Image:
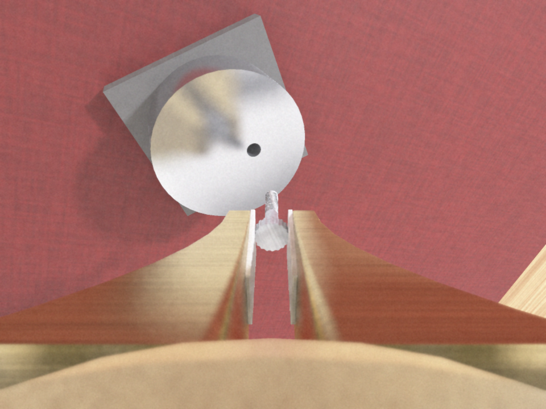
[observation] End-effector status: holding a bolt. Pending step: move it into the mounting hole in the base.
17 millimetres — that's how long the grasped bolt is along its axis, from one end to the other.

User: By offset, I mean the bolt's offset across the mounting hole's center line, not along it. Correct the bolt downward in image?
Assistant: No
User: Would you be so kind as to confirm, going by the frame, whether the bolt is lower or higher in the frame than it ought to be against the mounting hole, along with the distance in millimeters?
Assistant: Lower, 5 mm
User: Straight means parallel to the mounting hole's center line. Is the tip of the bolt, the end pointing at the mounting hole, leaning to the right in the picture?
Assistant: Yes
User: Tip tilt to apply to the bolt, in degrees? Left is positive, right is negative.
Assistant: +18°
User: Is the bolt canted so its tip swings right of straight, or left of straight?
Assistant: Right
